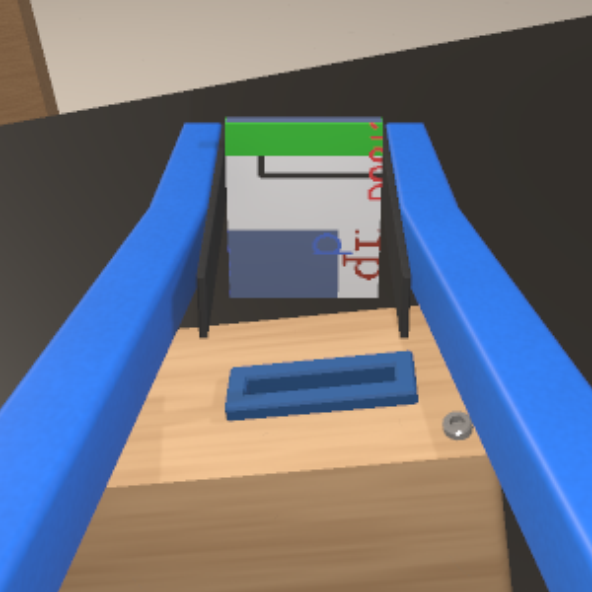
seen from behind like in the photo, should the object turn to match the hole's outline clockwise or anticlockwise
clockwise
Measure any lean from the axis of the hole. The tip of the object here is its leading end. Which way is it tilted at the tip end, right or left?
left
